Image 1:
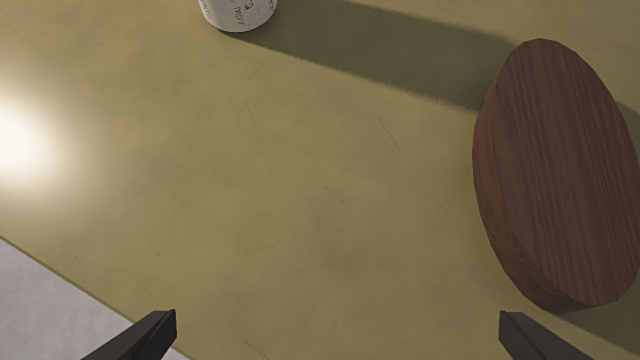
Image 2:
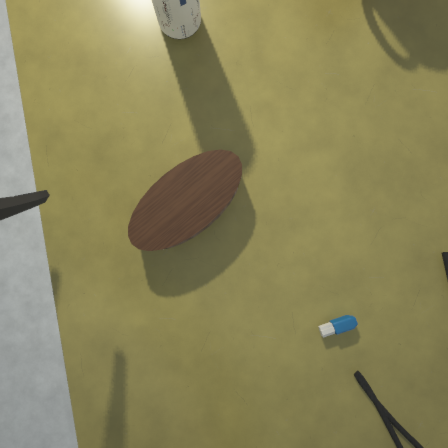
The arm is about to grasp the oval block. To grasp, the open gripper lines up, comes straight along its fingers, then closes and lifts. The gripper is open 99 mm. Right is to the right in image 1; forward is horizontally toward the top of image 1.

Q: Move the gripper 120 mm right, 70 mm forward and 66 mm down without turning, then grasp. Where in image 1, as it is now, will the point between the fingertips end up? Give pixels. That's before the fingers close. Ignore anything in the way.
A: (576, 185)

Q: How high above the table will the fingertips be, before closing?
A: 39 mm

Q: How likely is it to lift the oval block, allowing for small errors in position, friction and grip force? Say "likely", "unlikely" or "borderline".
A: borderline

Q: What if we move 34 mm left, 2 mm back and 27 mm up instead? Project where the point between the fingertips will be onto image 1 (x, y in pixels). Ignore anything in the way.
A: (203, 325)

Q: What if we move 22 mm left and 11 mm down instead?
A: (269, 326)
